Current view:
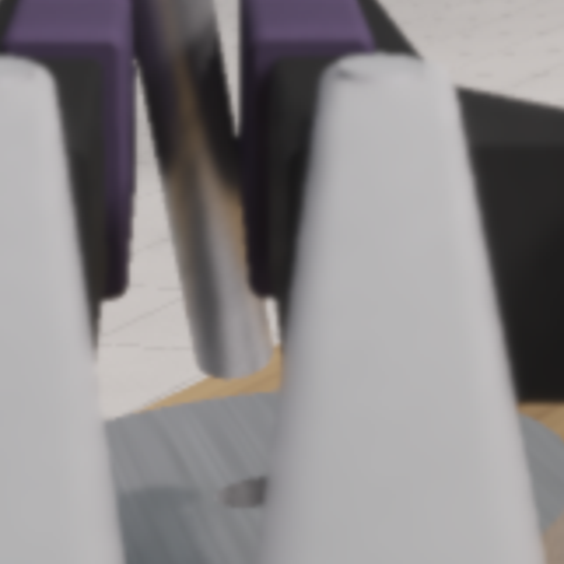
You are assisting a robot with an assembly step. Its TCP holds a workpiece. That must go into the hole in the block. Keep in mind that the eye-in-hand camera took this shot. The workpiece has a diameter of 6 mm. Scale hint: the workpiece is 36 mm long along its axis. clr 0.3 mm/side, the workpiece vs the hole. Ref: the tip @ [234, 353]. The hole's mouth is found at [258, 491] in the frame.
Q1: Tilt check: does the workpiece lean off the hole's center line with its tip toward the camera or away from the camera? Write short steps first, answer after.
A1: If it were straight, the workpiece would be seen about 74° from end-on
It's seen about 52° from end-on
Its top leans 74 - 52 = 22° toward the camera, so its tip points away from the camera
Final answer: away

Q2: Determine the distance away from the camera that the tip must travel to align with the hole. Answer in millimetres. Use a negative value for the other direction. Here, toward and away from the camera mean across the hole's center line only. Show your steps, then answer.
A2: Tip at [234, 353], hole at [258, 491]
Gap along the axis ≈ 11.3 mm
Pushed straight in, it lands at [255, 496]
Its miss has a component of 4.0 px toward the camera
Scale that way ≈ 4.52 px/mm
Offset = 4.0 / 4.52 = 0.9 mm
Final answer: 0.9

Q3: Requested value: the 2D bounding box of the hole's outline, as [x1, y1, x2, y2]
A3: [216, 476, 300, 507]

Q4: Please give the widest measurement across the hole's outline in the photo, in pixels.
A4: 86 px

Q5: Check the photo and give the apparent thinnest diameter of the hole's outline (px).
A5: 29 px

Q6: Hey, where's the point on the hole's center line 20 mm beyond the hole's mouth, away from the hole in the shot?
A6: [220, 237]

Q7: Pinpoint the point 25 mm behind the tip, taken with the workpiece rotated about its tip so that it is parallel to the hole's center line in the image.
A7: [184, 24]

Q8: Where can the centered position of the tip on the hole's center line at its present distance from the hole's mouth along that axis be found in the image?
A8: [237, 349]
